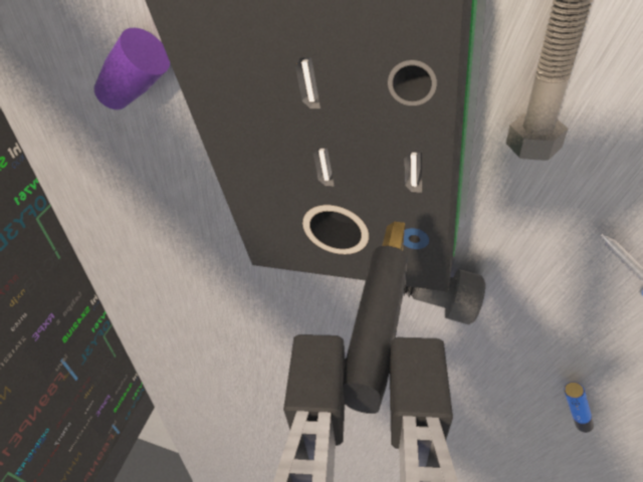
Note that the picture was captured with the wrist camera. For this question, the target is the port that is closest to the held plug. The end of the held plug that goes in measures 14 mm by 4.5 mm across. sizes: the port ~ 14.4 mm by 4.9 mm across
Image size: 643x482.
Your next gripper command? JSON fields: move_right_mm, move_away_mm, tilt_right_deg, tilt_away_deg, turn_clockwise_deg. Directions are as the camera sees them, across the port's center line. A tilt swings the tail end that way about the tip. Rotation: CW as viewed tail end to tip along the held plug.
{"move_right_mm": 0.2, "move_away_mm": -2.3, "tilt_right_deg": -2, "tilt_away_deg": -1, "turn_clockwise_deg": -5}
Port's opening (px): [413, 172]
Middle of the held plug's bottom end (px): [395, 239]
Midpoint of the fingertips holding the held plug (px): [367, 356]
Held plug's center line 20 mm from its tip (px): [381, 302]
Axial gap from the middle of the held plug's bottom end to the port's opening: 25.3 mm
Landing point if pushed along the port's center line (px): [411, 178]
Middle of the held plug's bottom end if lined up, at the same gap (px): [397, 233]
